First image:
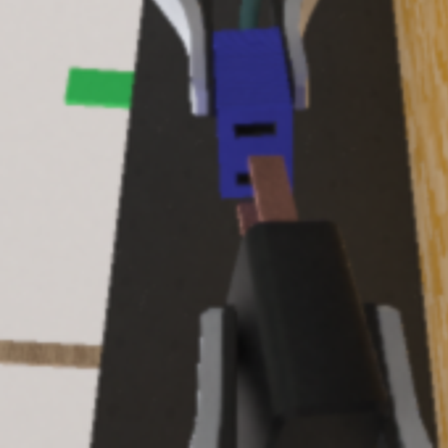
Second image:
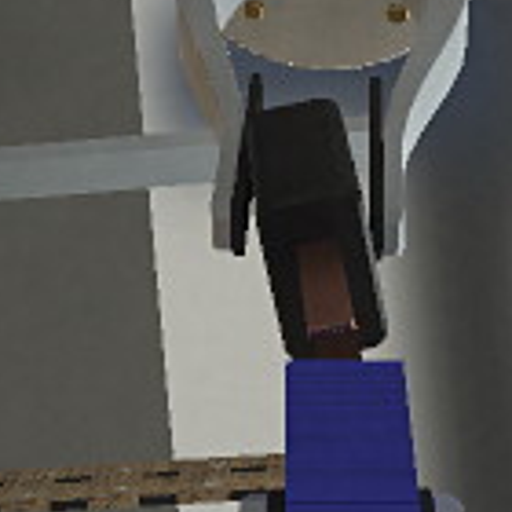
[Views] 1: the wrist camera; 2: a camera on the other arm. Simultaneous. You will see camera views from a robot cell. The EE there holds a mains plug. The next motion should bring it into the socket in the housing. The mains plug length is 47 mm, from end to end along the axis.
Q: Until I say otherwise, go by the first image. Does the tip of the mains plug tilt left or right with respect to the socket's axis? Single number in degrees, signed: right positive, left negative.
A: -5
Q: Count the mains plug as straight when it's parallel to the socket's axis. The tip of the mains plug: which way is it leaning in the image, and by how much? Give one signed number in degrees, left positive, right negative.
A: 5°
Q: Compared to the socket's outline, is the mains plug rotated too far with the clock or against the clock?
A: with
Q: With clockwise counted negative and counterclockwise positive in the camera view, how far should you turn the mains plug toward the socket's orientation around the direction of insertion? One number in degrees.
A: +10°
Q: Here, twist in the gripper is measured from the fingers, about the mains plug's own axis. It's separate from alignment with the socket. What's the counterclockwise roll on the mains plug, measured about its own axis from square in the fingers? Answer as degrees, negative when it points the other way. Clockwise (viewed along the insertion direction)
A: -11
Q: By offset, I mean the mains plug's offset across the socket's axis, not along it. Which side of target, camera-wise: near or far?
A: Near.
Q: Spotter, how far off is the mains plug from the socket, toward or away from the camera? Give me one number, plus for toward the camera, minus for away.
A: +1.7 mm
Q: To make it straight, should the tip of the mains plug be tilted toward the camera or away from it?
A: The tip should be tilted 5° away from the camera.
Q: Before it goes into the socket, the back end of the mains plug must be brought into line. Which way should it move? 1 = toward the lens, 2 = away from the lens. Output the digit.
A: 1
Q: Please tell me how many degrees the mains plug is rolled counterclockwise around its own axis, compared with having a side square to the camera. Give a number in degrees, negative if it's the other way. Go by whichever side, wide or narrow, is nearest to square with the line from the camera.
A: -17
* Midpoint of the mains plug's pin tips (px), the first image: (259, 180)
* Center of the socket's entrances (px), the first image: (255, 154)
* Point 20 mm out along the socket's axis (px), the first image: (264, 241)
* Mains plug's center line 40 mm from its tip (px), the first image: (305, 410)
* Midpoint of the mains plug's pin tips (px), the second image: (340, 368)
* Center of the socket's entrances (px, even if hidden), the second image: (343, 427)
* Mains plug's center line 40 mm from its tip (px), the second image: (309, 200)
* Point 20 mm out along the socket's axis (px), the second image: (337, 313)
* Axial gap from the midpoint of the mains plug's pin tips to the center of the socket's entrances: 8.1 mm
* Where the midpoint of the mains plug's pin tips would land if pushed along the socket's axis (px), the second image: (342, 417)
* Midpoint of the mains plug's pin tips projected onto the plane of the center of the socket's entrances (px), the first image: (256, 148)
